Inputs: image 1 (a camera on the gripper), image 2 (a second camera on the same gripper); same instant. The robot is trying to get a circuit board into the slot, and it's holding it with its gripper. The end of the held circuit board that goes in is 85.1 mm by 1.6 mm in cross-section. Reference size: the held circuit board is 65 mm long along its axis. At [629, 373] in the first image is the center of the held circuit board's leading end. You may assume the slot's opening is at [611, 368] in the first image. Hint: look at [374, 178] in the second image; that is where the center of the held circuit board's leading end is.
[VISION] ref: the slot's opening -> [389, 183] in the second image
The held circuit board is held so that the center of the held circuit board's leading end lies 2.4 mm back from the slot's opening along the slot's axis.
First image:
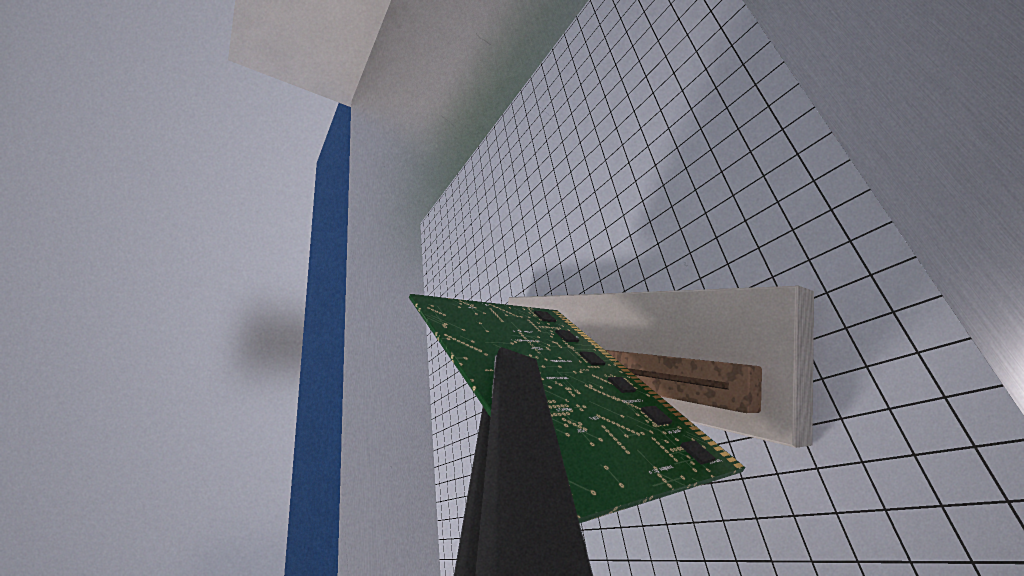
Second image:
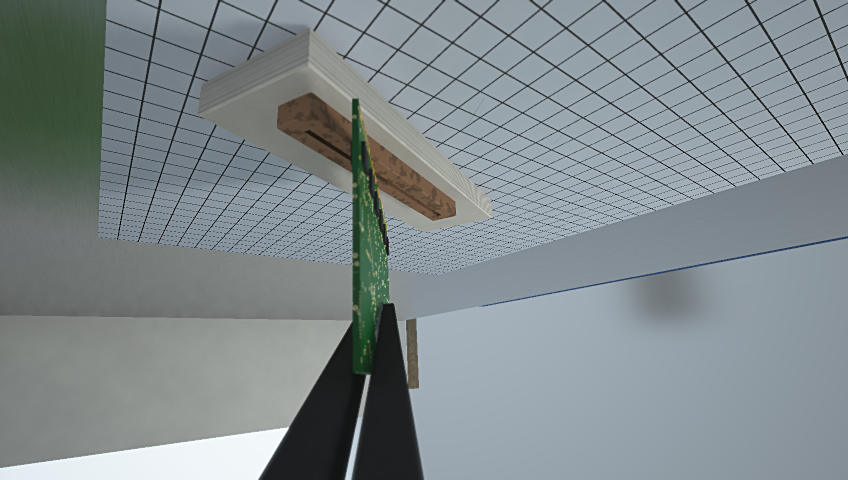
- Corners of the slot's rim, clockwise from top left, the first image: [539, 355], [722, 381], [722, 388], [539, 360]
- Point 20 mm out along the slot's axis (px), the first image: [570, 365]
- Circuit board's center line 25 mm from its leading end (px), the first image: [577, 373]
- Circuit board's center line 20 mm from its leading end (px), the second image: [375, 232]
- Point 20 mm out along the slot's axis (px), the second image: [390, 234]
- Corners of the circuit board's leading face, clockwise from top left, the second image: [353, 103], [359, 103], [386, 222], [382, 222]
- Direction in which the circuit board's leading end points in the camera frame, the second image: [-0.07, -0.94, 0.34]
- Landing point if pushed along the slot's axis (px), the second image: [374, 172]
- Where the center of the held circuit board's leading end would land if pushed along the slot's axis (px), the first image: [634, 373]
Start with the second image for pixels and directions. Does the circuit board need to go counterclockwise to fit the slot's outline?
Yes
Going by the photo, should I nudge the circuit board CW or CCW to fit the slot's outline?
Nudge it 29° CCW.
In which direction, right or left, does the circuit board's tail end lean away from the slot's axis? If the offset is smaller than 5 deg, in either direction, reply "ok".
ok
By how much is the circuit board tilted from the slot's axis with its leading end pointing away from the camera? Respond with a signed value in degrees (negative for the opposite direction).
3
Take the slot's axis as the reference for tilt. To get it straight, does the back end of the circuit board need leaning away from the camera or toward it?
Away from the camera
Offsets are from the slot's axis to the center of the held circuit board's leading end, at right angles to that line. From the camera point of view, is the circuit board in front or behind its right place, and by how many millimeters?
In front, 8.9 mm
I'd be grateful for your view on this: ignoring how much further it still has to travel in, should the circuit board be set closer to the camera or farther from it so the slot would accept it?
farther
